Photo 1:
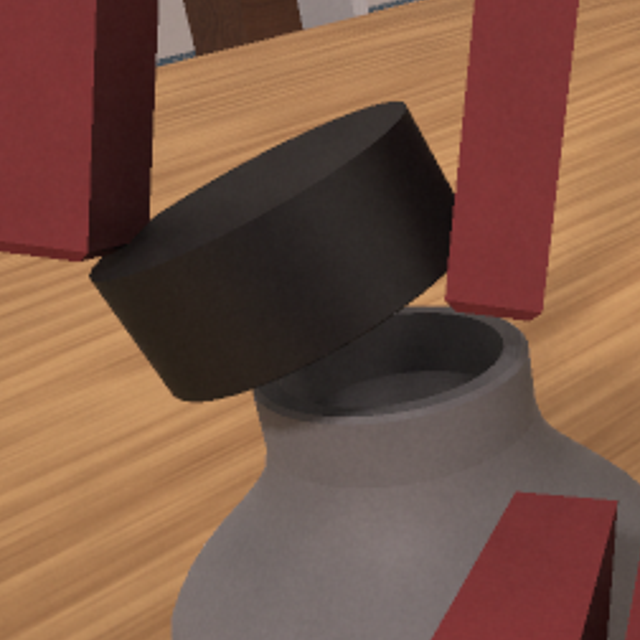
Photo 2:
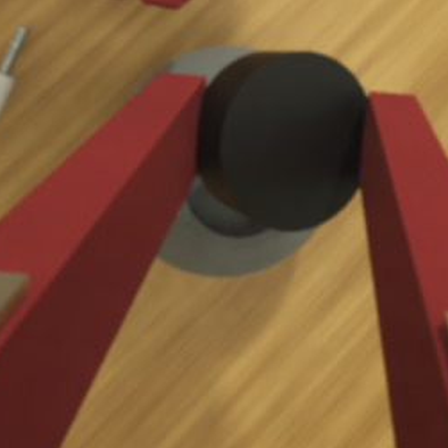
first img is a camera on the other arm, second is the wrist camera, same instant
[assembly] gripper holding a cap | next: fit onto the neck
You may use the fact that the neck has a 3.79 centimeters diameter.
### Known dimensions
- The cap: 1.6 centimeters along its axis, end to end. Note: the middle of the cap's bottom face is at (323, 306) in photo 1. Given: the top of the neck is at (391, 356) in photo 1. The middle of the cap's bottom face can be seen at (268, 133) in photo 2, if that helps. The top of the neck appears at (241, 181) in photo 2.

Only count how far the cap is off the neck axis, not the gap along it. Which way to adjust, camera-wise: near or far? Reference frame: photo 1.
Far.

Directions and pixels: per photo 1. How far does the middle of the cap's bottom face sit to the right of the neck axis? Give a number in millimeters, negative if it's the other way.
-7.2

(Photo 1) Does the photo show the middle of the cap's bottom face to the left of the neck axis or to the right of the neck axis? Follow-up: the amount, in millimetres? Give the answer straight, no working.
Left, 7.2 mm

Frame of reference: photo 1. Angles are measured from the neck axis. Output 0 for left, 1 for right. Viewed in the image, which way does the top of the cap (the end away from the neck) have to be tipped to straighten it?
1

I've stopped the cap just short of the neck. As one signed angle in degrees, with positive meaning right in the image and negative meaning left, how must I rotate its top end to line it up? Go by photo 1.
19.7°

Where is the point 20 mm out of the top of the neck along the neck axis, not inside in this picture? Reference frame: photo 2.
(251, 195)

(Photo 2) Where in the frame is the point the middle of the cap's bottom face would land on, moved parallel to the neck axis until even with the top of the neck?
(260, 128)

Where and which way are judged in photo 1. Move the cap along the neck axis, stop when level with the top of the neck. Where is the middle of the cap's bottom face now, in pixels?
(344, 406)
